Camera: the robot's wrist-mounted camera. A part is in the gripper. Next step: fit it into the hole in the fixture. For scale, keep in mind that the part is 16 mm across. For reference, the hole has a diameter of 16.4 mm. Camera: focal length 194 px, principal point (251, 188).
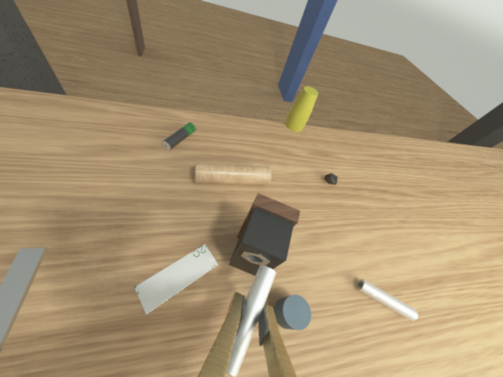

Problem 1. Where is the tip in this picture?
(268, 269)

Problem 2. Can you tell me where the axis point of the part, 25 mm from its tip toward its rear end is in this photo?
(256, 297)

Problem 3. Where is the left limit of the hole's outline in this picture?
(246, 256)

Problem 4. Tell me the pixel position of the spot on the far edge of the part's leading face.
(267, 270)

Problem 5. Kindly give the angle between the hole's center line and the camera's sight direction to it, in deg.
72

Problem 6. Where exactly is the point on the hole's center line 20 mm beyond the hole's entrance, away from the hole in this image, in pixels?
(248, 280)

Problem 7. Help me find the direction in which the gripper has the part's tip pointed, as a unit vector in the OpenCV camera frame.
[0.43, -0.76, 0.48]

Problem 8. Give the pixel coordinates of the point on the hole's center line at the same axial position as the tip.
(252, 265)

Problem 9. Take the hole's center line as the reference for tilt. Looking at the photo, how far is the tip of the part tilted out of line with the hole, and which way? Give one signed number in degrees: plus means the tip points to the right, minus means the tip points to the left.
7°

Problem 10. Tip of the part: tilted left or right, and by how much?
Right by 7°

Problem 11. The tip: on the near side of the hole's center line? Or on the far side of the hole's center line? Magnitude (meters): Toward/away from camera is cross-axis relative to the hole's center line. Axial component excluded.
Unclear from this view: somewhere between 0.006 m to the near side and 0.006 m to the far side. I'd look again from closer, or from another side.

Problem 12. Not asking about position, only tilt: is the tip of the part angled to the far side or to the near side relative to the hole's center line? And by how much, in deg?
6° to the near side

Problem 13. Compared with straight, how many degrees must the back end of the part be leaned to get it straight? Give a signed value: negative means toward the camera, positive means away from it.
-6°

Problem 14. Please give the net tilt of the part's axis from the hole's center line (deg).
10

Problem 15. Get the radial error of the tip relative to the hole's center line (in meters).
0.015
